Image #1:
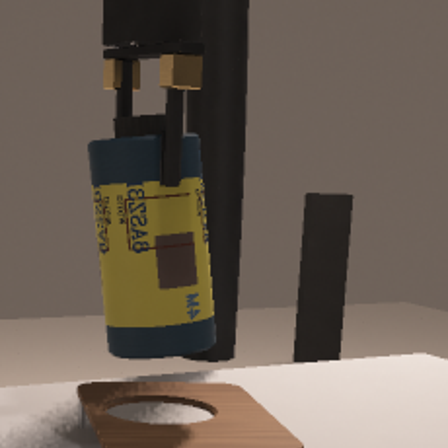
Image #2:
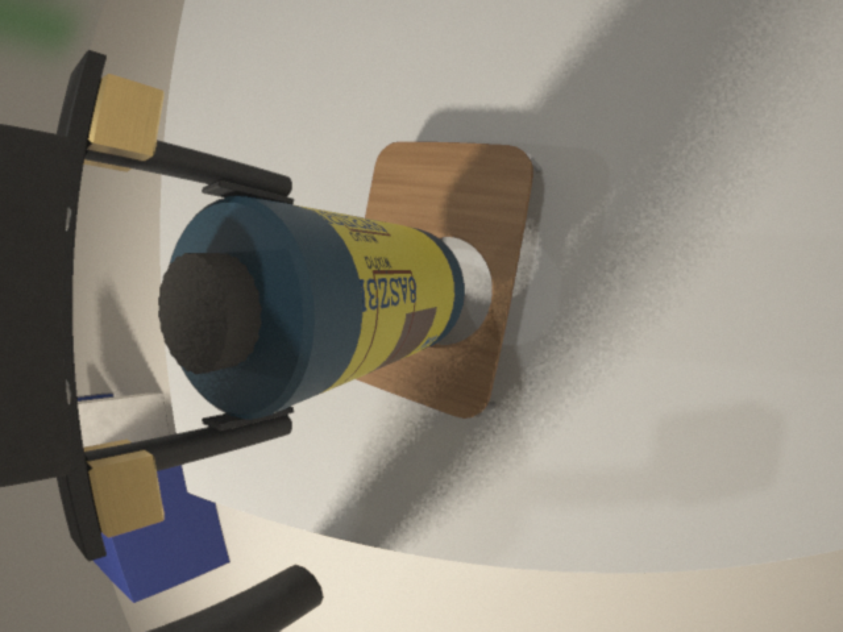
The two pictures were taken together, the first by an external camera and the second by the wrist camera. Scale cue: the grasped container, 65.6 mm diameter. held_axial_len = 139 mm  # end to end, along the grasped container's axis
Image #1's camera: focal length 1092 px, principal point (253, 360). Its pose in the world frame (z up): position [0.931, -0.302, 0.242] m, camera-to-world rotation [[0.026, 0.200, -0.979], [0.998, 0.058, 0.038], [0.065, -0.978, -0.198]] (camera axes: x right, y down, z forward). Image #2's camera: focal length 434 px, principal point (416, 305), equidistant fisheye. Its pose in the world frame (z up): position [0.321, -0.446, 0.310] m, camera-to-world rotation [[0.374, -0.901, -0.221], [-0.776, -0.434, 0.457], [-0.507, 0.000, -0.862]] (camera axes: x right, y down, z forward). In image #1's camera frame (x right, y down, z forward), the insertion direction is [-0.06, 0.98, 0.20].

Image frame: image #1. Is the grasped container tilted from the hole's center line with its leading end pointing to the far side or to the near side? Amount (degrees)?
Near side, 2°

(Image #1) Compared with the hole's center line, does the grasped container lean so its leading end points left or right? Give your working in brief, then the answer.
Leading end at (162, 349)
50 mm back along its center line: (155, 267)
If it were straight, that would be at (166, 267)
The difference has a component of 11.6 px left
At about 1.67 px/mm, that's 11.6 / 1.67 = 6.9 mm
Its rear end leans asin(6.9 / 50) = 8° that way, so its leading end points right
=> Right

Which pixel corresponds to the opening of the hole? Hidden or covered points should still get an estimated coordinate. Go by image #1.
(160, 408)

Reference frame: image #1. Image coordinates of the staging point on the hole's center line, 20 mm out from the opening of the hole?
(161, 377)

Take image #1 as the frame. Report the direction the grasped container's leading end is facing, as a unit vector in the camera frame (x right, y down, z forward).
[0.08, 0.98, 0.18]

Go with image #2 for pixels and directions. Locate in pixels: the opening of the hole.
(439, 290)

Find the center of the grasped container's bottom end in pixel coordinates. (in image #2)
(407, 289)

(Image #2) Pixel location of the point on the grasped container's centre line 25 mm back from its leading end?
(385, 291)

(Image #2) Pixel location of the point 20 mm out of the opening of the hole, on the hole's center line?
(423, 289)

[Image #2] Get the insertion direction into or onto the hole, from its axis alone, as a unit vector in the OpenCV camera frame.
[0.51, 0.00, 0.86]

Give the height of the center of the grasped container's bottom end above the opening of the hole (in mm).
37.4 mm

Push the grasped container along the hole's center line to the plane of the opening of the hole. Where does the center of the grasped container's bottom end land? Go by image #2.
(439, 291)

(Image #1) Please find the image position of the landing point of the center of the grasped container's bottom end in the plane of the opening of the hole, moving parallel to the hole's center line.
(159, 408)
